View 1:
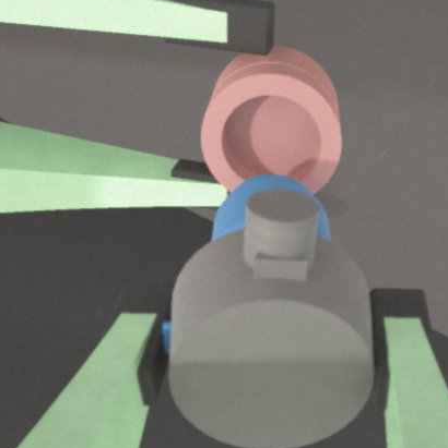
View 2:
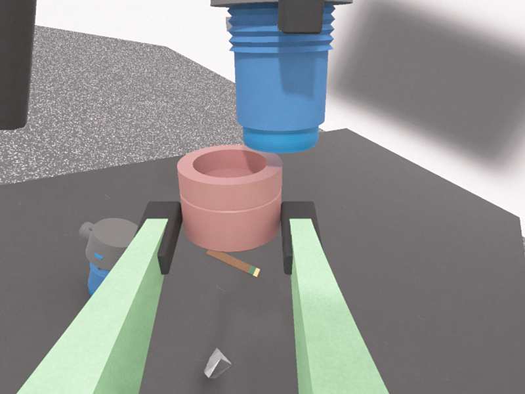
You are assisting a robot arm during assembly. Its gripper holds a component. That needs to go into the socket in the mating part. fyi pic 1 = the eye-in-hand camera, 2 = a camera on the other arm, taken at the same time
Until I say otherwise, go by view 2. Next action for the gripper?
Tilt the component's rear end 3 degrees to the near side, pivoting on its leading end. Shift the component 16.1 mm left and 0.8 mm to the near side. Then push it straight in.
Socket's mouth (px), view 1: (271, 144)
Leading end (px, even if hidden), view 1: (271, 216)
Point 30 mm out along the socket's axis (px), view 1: (264, 203)
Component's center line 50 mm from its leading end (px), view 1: (272, 347)
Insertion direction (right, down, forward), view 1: [-0.03, -0.59, 0.81]
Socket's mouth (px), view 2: (230, 162)
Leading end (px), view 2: (280, 142)
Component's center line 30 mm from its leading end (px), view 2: (280, 39)
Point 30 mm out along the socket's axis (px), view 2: (226, 64)
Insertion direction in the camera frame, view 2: [0.00, 0.89, 0.46]
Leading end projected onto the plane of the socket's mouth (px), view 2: (279, 161)
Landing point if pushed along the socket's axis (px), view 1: (272, 203)
